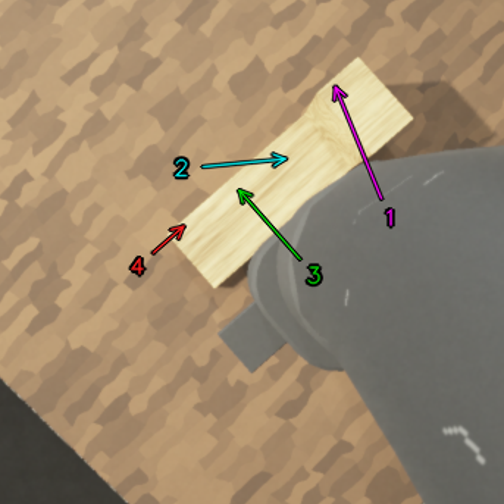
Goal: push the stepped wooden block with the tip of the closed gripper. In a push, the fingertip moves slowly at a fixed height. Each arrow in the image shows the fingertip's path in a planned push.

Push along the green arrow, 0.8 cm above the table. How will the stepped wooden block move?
It slides, and turns clockwise by about 35° (seen from above).
